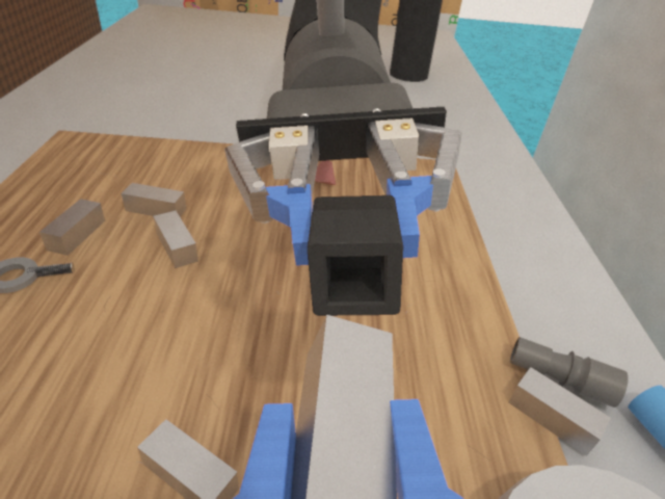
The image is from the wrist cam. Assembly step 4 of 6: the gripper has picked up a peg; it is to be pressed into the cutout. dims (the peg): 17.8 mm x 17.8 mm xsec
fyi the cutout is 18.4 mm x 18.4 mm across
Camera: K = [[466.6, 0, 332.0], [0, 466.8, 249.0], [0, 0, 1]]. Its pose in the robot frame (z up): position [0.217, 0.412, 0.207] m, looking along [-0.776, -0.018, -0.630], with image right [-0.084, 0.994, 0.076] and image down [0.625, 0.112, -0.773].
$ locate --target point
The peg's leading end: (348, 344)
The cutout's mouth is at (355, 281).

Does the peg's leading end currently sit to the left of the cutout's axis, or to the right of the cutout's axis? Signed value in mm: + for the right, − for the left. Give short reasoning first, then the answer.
Tip at (348, 344), cutout at (355, 281)
Gap along the axis ≈ 29.7 mm
Pushed straight in, it lands at (348, 277)
Its miss has a component of 7.2 px to the left
Scale that way ≈ 3.11 px/mm
Offset = 7.2 / 3.11 = 2.3 mm
Answer: -2.3

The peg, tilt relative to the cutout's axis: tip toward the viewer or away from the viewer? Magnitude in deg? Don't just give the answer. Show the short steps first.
If it were straight, the peg would be seen about 45° from end-on
It's seen about 51° from end-on
Its rear end leans 51 - 45 = 6° away from the viewer, so its tip points toward the viewer
Answer: Toward, 6°

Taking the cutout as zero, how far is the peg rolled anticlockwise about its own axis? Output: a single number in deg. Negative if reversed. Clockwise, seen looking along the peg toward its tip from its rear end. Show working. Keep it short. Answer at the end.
Across its tip, its midline runs from (316, 335) to (378, 353)
Matched to the cutout, that would run from (315, 343) to (381, 345)
So it's rolled about 21° clockwise
Answer: -21

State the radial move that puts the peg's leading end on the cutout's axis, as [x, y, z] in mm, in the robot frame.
[0.0, 2.5, -1.2]

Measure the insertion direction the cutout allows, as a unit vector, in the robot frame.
[-0.99, -0.04, -0.10]

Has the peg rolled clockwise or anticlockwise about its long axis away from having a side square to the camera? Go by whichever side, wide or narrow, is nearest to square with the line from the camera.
Clockwise

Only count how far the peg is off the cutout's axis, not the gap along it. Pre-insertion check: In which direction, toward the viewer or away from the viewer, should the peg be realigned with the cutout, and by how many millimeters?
Away from the viewer, 1.4 mm

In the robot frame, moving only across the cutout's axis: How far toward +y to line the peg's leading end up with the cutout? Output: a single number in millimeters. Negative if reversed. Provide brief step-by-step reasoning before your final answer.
Move to the right ≈ 2.3 mm, along [-0.05, 0.99, 0.11]
Move away from the viewer ≈ 1.4 mm, along [0.09, 0.11, -0.99]
y: 2.3 × 0.99 + 1.4 × 0.11 = 2.4 mm
Answer: 2.4

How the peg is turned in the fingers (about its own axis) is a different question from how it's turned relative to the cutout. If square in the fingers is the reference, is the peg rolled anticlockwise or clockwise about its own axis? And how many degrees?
Clockwise, 21°

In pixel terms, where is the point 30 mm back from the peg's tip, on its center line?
(341, 453)

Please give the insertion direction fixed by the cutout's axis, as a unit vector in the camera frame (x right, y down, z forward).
[0.03, -0.55, 0.83]

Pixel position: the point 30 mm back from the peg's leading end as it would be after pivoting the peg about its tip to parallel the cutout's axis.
(347, 445)

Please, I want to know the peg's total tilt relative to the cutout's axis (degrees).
7°
